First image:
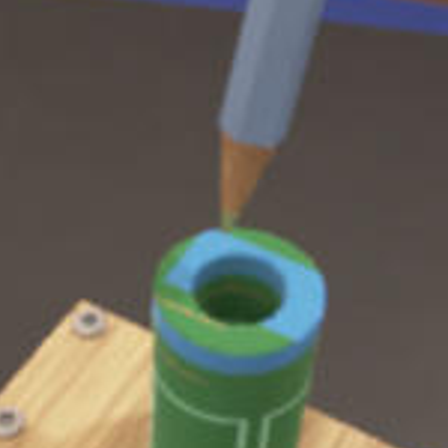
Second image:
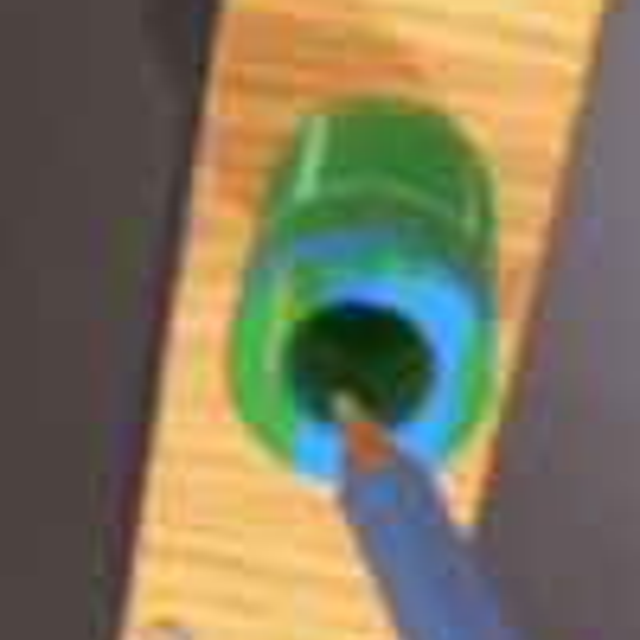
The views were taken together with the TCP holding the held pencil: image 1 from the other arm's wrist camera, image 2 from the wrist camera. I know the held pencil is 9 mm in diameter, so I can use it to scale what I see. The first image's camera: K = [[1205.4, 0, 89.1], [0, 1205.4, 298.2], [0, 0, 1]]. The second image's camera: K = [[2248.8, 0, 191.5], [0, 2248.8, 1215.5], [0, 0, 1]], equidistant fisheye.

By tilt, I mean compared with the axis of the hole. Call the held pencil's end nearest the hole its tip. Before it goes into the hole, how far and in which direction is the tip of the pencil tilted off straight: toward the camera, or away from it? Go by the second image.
3.0° toward the camera
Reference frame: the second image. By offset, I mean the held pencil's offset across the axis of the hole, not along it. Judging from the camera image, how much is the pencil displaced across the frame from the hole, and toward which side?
1.4 mm toward the left
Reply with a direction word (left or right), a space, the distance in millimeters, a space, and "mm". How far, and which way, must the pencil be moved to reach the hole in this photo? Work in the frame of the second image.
right 1.4 mm
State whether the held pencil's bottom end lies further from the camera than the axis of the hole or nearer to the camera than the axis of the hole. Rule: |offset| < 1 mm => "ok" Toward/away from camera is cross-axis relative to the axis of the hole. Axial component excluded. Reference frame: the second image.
Nearer
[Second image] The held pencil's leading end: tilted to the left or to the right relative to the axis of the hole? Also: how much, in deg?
17.1 degrees left
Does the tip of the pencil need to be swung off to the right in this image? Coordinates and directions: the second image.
Yes.
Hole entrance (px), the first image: (239, 287)
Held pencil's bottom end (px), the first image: (224, 234)
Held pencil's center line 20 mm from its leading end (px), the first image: (259, 104)
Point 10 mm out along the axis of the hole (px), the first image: (244, 239)
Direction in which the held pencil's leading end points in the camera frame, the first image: [-0.16, 0.81, 0.56]
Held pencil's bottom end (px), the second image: (340, 398)
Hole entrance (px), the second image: (358, 371)
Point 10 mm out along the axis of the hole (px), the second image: (353, 419)
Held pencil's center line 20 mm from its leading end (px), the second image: (399, 523)
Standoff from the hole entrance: 11.1 mm
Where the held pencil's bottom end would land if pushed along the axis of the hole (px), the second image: (346, 345)
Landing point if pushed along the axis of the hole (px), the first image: (219, 287)
